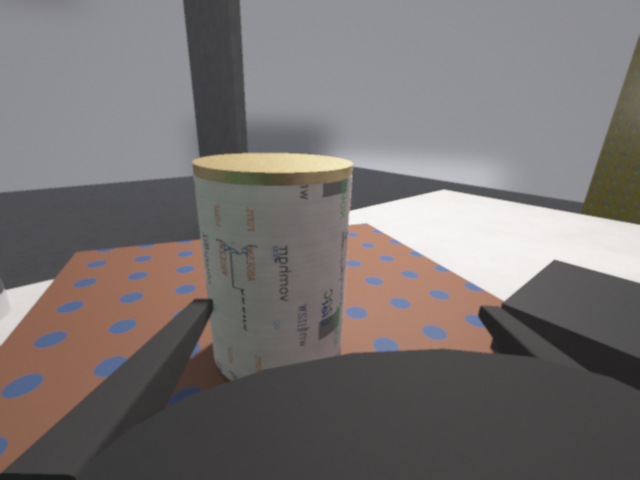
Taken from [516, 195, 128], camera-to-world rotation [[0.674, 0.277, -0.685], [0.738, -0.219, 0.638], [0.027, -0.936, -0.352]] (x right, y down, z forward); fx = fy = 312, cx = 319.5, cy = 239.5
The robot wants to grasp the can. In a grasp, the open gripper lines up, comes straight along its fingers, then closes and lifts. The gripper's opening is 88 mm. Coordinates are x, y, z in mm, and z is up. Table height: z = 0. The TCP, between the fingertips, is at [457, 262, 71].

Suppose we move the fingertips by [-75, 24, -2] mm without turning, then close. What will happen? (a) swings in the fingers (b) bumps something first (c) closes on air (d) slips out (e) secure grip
e

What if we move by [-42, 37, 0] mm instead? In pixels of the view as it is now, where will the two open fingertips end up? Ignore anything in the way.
[248, 242] and [423, 247]

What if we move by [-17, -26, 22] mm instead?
[93, 246] and [398, 254]

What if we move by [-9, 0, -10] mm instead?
[204, 316] and [447, 322]
